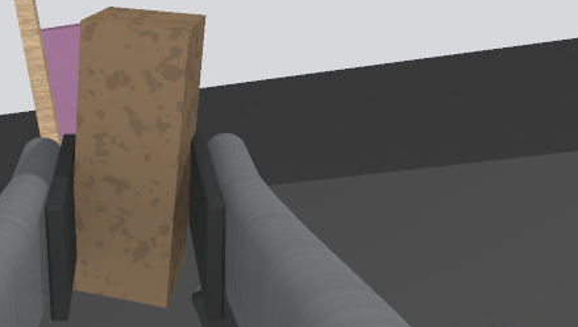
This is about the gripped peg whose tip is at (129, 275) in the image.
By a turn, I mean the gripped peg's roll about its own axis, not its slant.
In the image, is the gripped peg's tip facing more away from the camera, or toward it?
Away

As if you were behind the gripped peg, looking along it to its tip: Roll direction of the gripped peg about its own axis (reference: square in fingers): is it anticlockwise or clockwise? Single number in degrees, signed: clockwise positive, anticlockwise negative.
+14

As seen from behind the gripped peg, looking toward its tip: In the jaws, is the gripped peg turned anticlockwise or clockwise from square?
Clockwise
